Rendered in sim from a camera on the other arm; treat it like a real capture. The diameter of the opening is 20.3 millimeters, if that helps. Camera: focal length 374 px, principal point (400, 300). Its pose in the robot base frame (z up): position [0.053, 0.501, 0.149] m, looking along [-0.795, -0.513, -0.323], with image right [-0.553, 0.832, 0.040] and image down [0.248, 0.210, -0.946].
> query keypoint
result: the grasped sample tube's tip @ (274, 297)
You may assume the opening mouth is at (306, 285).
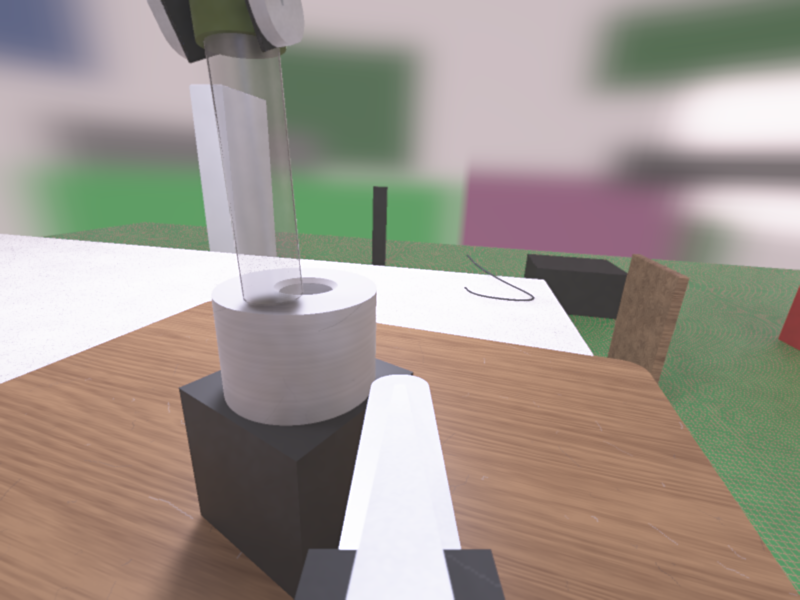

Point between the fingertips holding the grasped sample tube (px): (244, 51)
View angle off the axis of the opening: 73.3°
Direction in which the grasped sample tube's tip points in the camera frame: [0.02, 0.95, 0.31]
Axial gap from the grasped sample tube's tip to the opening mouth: 1 mm
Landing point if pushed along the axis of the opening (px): (274, 301)
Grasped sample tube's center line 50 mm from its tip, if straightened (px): (262, 135)
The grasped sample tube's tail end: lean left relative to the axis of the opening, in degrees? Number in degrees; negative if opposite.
2.8
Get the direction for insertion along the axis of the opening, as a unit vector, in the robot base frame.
[0.00, 0.00, -1.00]
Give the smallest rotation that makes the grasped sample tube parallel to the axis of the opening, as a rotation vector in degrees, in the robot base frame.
[-3, -1, 0]
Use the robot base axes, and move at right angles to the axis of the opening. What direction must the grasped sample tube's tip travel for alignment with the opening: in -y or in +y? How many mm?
-y, 6 mm
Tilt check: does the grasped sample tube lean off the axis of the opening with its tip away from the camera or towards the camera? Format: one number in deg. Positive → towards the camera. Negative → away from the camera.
1.9
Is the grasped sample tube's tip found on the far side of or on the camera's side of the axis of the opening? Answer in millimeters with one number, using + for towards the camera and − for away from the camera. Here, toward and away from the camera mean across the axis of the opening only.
18
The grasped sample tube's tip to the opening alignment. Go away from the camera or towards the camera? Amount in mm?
Away, 18 mm
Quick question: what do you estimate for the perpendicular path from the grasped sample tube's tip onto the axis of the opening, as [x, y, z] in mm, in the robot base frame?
[-20.0, -6.2, 0.0]
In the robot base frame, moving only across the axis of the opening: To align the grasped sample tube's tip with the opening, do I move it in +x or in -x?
-x
